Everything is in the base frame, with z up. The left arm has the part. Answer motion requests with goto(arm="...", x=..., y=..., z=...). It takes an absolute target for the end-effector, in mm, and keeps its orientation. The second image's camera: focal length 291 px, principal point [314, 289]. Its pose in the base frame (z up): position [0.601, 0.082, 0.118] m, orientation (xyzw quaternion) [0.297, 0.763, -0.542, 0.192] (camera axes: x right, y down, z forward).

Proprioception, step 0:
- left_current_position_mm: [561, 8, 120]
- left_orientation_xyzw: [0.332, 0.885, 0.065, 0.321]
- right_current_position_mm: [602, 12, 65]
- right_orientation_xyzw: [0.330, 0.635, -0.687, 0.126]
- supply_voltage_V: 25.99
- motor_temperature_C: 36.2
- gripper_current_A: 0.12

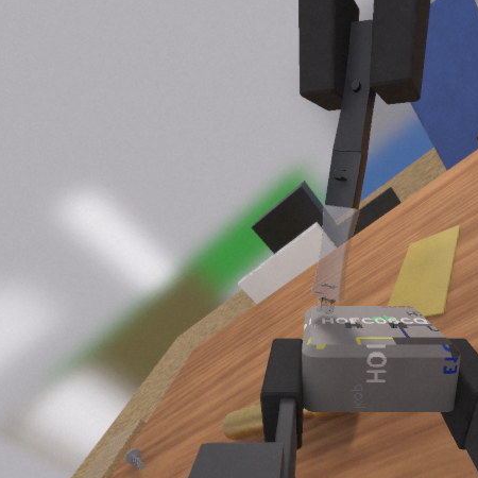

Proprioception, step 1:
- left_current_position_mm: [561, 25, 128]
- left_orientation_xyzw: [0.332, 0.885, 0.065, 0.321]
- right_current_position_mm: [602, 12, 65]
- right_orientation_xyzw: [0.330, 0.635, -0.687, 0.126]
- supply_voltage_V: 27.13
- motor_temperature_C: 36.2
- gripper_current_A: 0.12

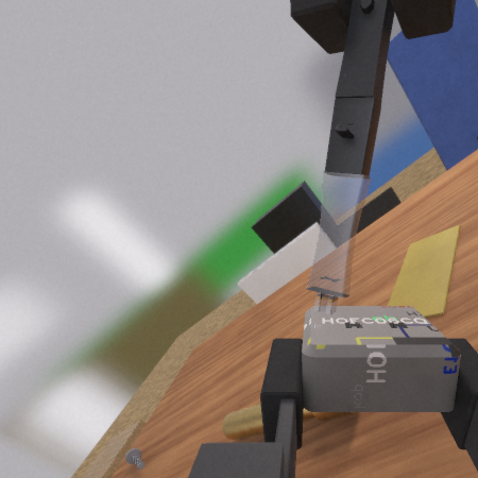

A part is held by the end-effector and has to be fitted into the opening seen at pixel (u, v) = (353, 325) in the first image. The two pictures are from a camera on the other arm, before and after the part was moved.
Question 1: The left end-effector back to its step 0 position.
goto(arm="left", x=561, y=8, z=120)
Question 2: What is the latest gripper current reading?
0.12 A
